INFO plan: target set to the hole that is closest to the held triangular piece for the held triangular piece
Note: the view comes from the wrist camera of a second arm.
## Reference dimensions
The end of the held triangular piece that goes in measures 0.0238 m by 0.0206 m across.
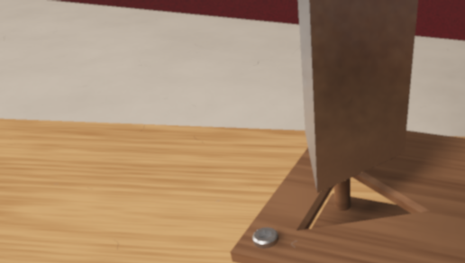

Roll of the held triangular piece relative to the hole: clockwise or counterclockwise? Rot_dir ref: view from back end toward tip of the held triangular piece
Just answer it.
counterclockwise
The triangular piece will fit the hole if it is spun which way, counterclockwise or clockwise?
clockwise
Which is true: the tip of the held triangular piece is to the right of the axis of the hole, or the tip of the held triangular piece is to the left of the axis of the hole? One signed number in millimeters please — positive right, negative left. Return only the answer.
-2.8
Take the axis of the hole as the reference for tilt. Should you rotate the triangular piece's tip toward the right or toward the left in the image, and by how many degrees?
Toward the right, 2°
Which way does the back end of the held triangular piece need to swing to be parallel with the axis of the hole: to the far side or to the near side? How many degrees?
far side, 1°
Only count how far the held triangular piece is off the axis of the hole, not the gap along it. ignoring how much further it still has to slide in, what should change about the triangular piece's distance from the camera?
make it farther
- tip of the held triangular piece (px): (342, 162)
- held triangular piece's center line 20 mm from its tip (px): (342, 74)
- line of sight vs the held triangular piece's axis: 57°
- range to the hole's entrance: 11.7 cm
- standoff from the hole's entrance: 10.4 mm
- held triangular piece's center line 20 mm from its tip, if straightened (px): (339, 73)
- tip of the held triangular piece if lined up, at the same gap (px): (355, 159)
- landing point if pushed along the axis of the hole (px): (343, 200)
